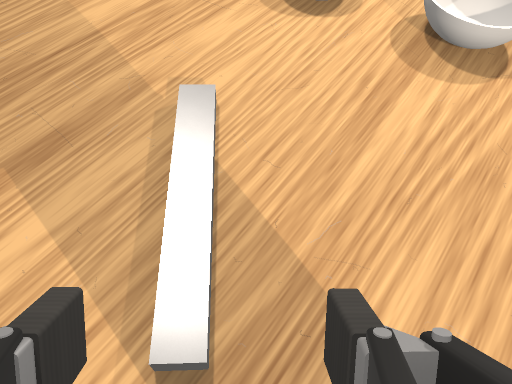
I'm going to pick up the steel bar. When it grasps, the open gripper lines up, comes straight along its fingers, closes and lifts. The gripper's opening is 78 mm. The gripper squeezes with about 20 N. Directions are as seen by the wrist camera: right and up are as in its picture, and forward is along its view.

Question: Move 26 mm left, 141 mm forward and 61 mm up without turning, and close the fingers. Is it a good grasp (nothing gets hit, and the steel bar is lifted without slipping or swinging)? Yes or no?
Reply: Yes

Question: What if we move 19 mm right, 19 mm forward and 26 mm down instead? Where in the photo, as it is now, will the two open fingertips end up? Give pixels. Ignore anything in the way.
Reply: (158, 378) and (366, 377)
